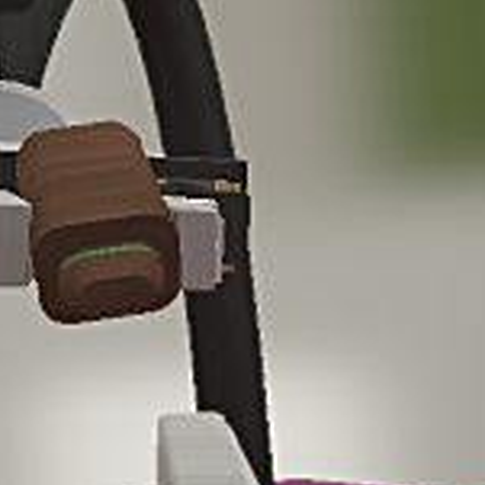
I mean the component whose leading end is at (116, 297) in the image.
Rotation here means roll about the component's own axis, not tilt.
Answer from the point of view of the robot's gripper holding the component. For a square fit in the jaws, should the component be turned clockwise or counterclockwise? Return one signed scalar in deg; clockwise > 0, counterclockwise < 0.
-11
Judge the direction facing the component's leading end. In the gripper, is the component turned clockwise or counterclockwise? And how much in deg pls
Counterclockwise, 11°
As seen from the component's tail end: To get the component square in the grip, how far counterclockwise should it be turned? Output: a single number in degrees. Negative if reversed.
11
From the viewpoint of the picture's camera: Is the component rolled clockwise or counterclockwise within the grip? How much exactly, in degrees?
Counterclockwise, 11°
